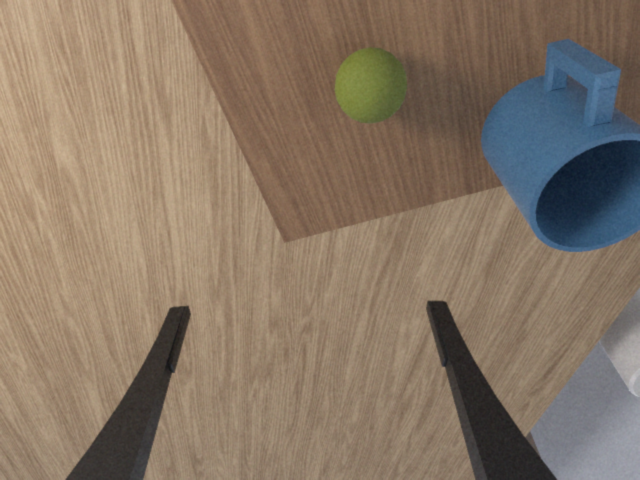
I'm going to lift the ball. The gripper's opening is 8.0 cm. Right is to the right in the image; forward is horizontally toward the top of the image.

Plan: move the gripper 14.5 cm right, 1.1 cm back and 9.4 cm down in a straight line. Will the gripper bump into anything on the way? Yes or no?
No
